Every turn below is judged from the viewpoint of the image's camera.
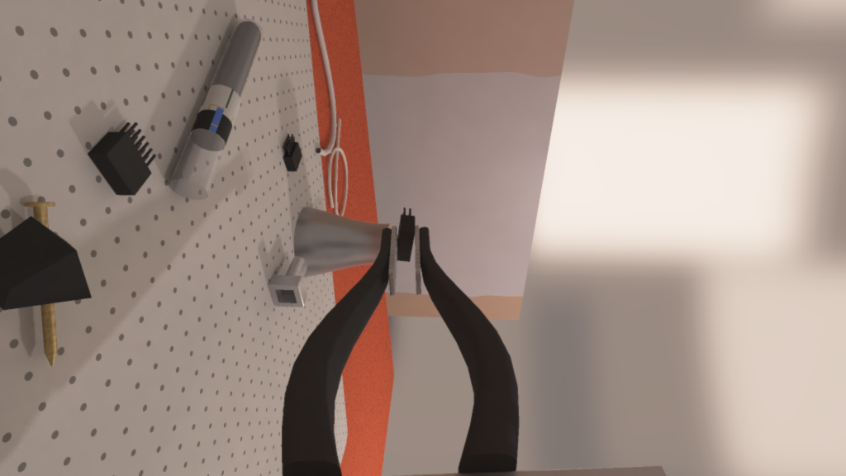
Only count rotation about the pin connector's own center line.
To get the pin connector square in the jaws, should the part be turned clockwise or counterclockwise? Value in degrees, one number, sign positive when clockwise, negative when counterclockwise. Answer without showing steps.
-10.0
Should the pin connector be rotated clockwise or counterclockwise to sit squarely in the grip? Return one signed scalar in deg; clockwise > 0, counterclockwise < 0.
-10.0
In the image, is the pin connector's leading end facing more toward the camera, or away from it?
away
